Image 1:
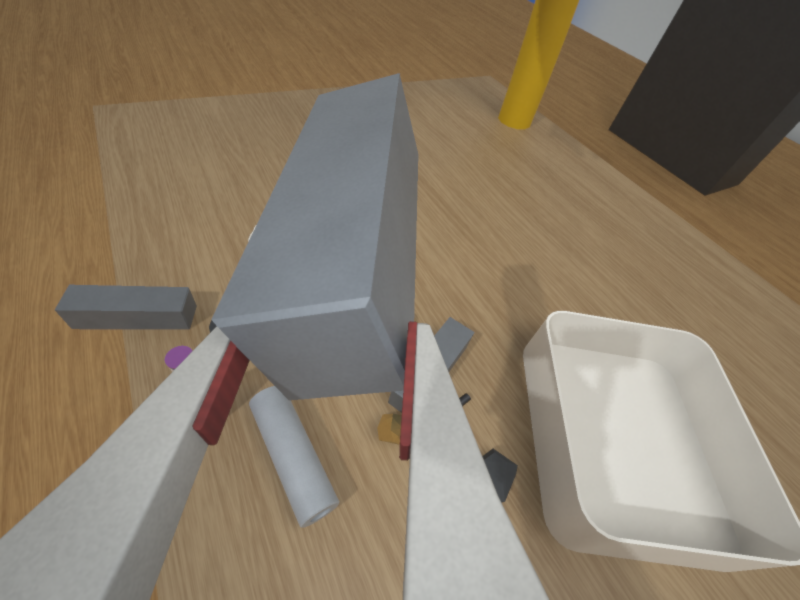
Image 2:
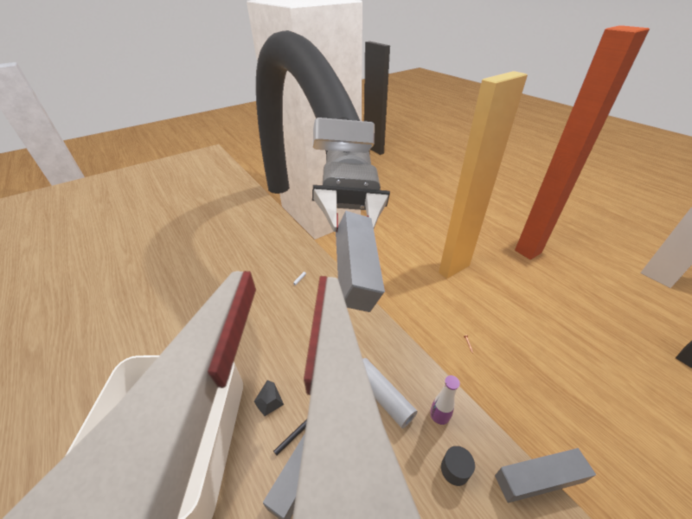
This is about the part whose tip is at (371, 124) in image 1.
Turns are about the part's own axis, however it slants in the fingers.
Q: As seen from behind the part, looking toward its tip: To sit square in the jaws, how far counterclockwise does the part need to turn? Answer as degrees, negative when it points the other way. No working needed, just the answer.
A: -15.3

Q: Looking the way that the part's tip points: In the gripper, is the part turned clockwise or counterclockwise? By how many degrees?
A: counterclockwise, 15.3 degrees

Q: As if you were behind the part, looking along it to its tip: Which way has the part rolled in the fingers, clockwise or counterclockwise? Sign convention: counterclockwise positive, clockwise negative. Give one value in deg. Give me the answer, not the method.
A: +15.3

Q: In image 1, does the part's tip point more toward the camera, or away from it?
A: away

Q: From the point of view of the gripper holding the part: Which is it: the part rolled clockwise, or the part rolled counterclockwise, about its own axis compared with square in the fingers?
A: counterclockwise
